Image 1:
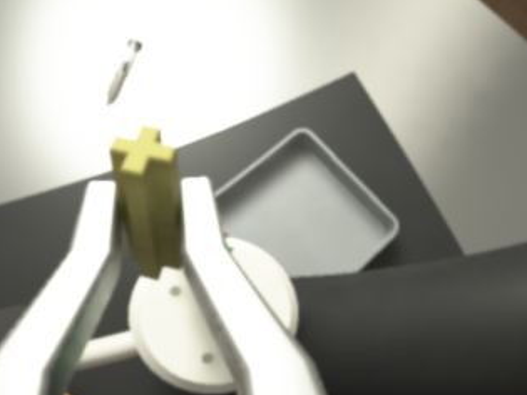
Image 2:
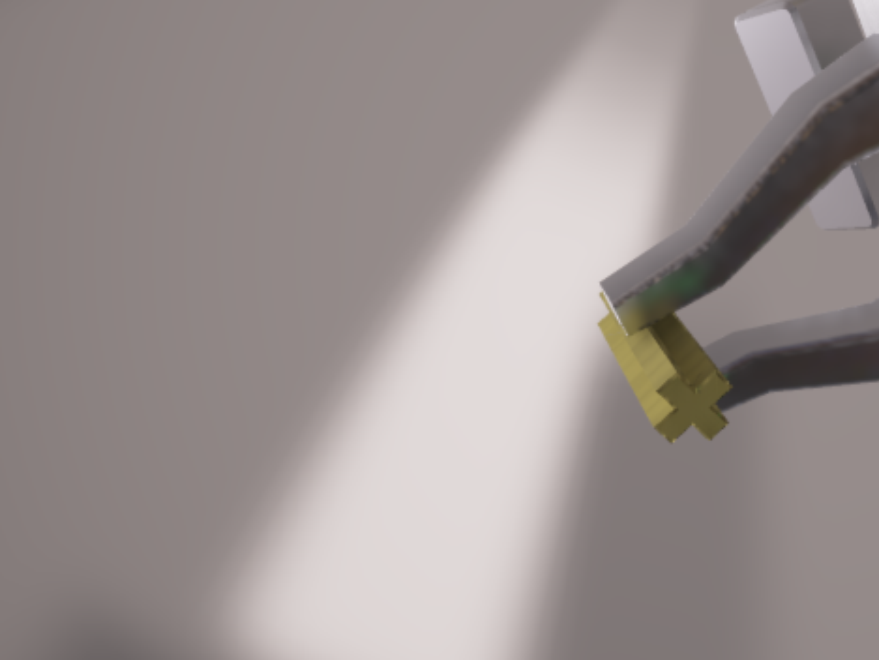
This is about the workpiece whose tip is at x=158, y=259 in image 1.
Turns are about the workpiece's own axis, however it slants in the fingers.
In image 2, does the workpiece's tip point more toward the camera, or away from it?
toward
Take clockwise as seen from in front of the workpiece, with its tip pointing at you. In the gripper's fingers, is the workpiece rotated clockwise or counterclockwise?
counterclockwise
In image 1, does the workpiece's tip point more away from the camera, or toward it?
away
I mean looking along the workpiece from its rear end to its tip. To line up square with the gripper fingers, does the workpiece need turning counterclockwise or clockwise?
counterclockwise
